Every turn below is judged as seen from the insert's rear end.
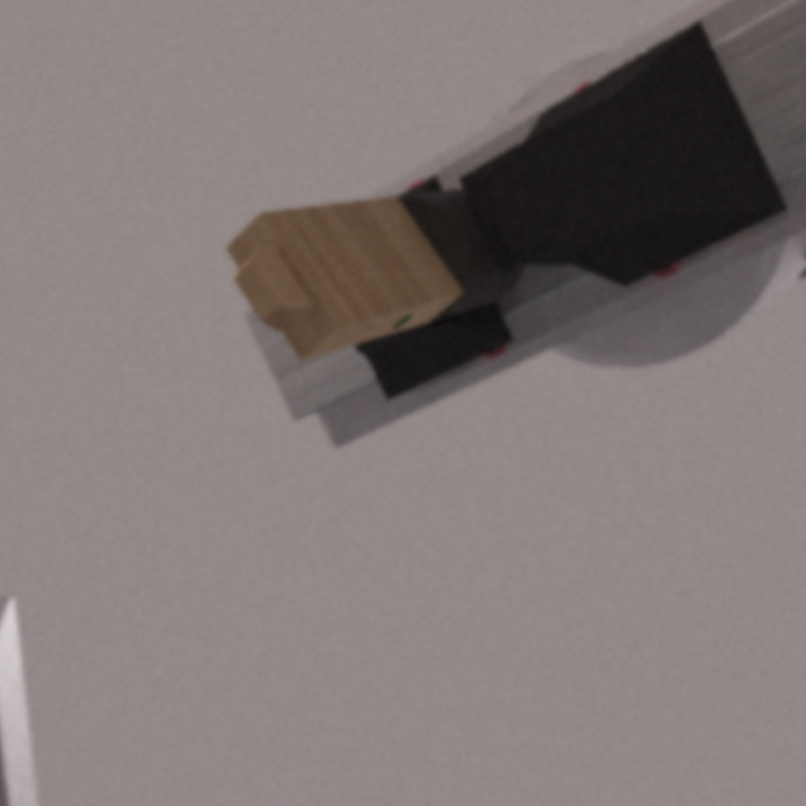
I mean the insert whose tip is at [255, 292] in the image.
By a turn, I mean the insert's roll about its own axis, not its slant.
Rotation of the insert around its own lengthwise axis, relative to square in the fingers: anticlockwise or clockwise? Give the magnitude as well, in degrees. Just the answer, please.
clockwise, 11.1°
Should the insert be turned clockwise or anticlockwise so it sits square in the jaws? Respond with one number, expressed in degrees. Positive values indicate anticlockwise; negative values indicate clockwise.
11.1
